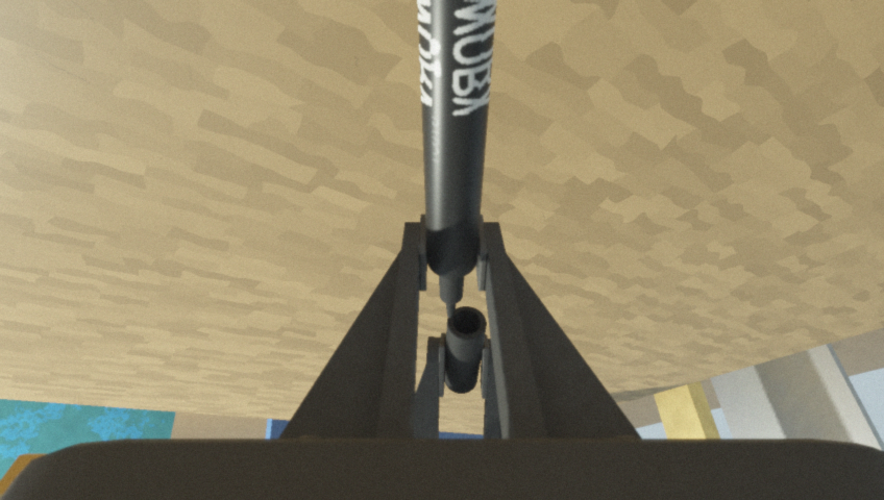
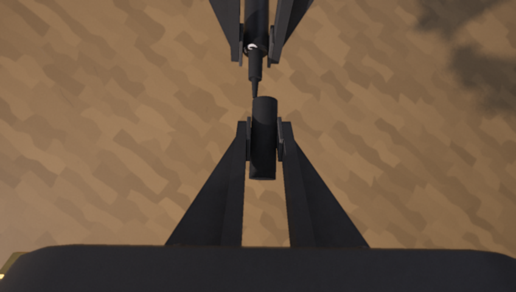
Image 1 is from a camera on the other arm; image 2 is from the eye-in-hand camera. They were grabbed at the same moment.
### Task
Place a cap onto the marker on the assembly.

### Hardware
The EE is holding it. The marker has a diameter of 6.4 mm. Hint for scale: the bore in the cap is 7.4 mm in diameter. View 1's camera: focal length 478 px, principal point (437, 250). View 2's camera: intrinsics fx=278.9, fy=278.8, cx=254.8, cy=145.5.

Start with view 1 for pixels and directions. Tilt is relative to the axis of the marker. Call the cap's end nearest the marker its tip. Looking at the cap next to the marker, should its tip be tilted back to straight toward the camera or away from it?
Its tip should be tilted back away from the camera.

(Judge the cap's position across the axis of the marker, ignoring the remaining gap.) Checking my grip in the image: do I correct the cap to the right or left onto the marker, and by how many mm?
Left, 4.3 mm

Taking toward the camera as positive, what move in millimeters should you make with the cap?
-0.9 mm
